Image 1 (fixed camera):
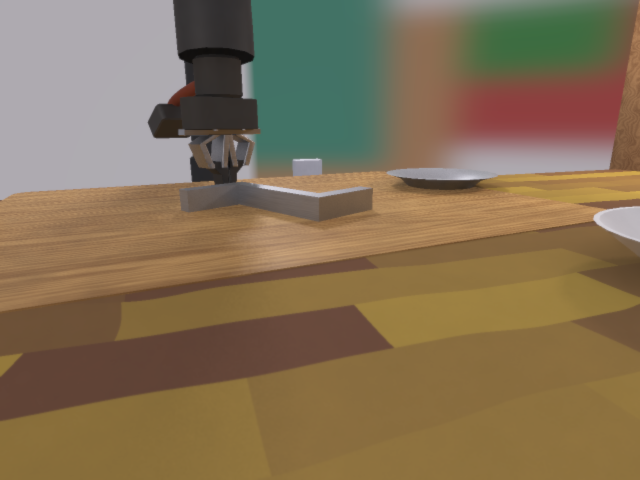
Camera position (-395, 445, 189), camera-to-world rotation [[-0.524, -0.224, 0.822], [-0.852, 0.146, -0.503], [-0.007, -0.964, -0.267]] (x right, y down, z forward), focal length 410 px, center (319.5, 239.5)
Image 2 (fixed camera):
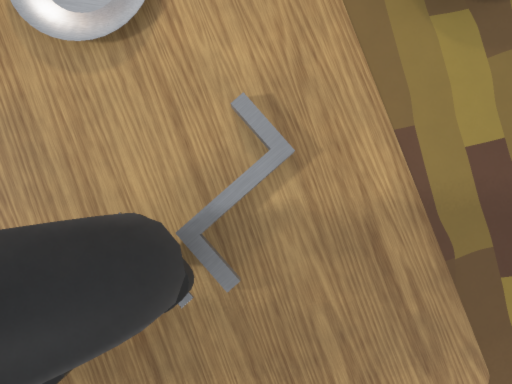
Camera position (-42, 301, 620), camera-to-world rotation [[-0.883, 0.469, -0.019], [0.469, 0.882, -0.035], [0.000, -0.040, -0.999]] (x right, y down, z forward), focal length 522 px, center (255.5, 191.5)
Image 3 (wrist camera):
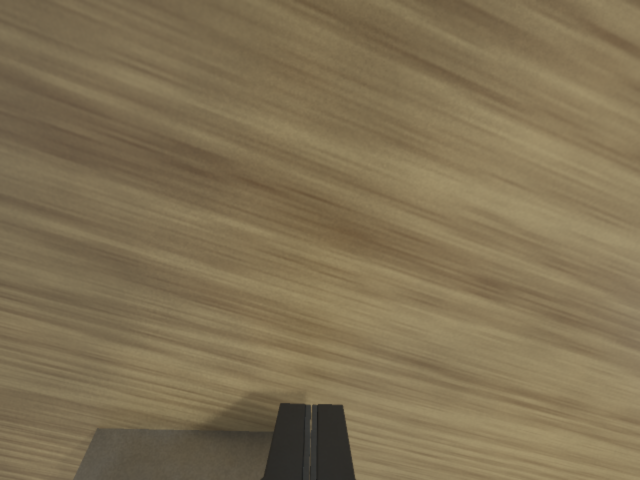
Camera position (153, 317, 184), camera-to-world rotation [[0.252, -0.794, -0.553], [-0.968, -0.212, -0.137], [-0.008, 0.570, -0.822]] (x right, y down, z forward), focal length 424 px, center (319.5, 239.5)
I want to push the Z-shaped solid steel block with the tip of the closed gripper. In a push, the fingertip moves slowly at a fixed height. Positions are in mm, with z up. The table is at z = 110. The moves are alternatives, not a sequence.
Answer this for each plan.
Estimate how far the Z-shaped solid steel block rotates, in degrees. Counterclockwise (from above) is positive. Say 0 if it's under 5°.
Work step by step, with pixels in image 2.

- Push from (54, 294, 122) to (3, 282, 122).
Center of mass: (235, 192)
Path: (164, 253) to (206, 217)
The line of the push goes through the center of mass.
That leaves almost no lever to turn it.
Answer: 0

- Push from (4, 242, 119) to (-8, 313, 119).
Center of mass: (235, 192)
Path: (185, 181) to (230, 240)
Looking along the push, its line passes 32 mm right of the center of mass.
Pushing on the right turns it counterclockwise.
Answer: 29

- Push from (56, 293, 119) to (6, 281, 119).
Center of mass: (235, 192)
Path: (162, 253) to (202, 218)
Looking along the push, its line passes 2 mm left of the center of mass.
That leaves almost no lever to turn it.
Answer: 0

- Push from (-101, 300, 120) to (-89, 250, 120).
Center of mass: (235, 192)
Path: (310, 182) to (275, 142)
Looking along the push, its line passes 60 mm right of the center of mass.
Pushing on the right turns it counterclockwise.
Answer: 17

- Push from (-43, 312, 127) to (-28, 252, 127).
Center of mass: (235, 192)
Path: (262, 222) to (219, 173)
The line of the push goes through the center of mass.
That leaves almost no lever to turn it.
Answer: 0
